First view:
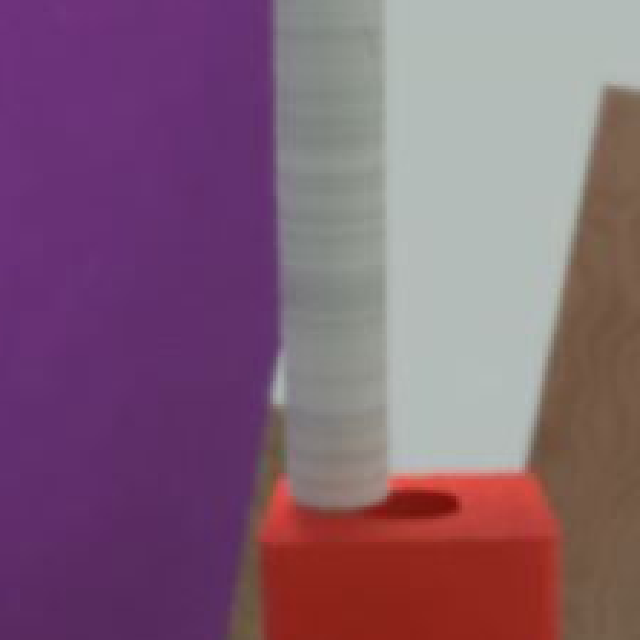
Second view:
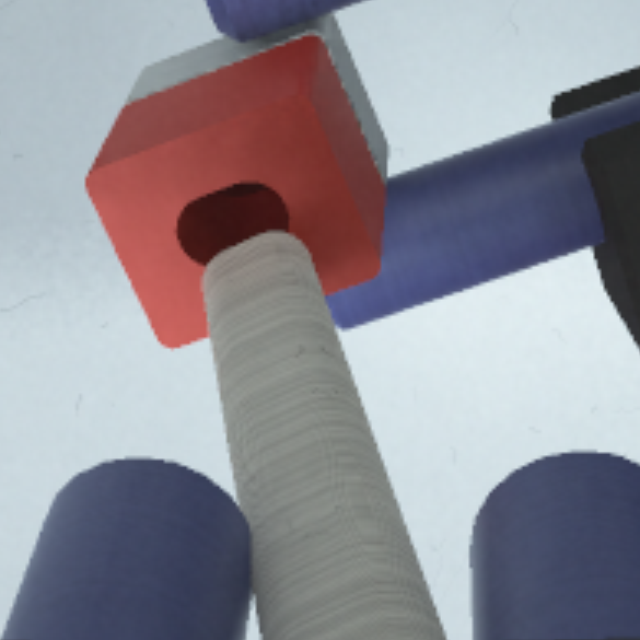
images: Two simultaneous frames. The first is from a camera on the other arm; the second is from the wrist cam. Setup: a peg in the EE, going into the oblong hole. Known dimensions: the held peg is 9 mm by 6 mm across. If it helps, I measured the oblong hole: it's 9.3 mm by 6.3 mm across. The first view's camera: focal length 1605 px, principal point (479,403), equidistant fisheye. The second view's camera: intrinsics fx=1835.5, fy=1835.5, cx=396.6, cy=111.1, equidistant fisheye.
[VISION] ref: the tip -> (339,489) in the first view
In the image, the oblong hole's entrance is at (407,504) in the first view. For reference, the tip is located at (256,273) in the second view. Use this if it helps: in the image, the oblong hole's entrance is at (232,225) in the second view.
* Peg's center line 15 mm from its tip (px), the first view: (333,241)
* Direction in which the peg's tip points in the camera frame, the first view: [0.00, 0.95, 0.32]
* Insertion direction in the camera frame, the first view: [0.01, 0.99, 0.14]
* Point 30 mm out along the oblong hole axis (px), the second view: (185,395)
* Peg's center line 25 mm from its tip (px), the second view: (286,391)
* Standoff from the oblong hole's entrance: 1.0 mm
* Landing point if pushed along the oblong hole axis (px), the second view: (257,268)
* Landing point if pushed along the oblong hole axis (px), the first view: (339,506)
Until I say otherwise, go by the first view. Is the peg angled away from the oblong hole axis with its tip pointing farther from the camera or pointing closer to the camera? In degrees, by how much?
11° farther
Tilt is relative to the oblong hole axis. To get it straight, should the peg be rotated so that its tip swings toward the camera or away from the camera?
Toward the camera
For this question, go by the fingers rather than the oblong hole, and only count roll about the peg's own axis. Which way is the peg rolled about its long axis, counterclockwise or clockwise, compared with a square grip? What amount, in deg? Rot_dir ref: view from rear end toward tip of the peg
22° counterclockwise
